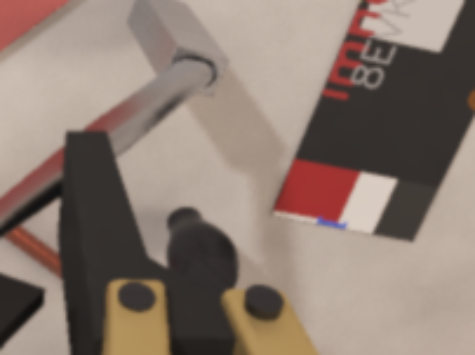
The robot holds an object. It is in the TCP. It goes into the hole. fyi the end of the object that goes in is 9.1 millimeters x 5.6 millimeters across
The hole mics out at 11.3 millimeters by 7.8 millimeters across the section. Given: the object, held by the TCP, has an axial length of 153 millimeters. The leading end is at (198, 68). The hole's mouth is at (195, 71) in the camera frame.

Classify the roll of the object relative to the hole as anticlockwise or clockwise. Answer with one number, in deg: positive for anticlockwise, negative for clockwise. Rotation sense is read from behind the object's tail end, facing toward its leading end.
17
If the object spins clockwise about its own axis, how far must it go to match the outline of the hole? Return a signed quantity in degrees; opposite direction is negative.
17
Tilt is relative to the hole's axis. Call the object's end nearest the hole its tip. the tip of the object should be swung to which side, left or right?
left
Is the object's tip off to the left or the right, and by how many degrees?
The right, 33°
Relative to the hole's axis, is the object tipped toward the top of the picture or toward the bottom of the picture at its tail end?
up
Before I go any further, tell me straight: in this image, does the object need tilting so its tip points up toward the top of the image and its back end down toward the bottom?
Yes
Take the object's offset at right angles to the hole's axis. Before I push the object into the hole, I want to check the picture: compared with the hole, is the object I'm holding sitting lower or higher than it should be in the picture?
higher
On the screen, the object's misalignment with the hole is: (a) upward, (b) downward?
(a) upward
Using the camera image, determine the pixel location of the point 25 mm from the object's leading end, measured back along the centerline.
(163, 95)
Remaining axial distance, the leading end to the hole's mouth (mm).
2.6 mm
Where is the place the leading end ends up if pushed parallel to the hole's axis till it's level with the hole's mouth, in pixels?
(195, 63)
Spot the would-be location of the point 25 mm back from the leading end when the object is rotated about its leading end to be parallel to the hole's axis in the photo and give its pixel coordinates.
(231, 117)
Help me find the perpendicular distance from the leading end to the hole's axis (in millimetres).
2.0
